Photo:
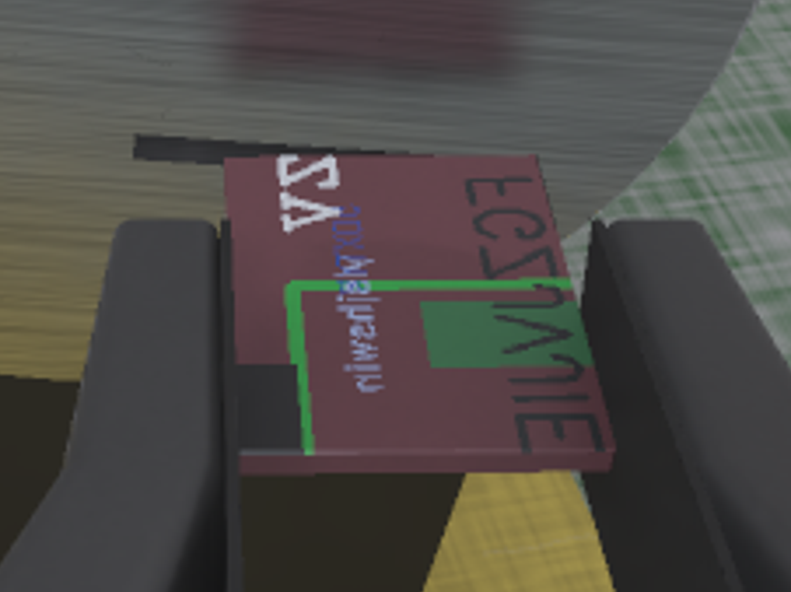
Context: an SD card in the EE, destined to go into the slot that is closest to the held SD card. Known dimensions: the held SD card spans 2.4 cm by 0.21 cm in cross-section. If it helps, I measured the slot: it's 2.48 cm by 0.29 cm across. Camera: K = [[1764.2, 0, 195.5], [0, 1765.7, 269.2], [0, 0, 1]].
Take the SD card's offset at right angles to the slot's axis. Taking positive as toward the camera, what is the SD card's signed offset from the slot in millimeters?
+4 mm
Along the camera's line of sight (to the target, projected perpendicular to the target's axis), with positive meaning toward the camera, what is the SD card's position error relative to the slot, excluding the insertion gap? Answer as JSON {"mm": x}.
{"mm": 4}
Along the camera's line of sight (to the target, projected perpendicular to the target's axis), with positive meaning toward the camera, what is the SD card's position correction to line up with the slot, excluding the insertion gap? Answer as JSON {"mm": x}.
{"mm": -4}
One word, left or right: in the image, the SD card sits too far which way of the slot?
right
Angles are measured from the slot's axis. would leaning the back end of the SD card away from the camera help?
yes
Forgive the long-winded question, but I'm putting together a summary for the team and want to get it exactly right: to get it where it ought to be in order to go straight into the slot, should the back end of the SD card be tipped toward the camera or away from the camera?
Away
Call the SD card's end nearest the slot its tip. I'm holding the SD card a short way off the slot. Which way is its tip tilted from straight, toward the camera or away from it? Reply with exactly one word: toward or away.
away
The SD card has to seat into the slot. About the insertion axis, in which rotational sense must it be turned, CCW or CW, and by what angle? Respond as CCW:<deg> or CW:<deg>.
CW:6
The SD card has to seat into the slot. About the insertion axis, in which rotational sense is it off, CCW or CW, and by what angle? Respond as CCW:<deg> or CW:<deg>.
CCW:6
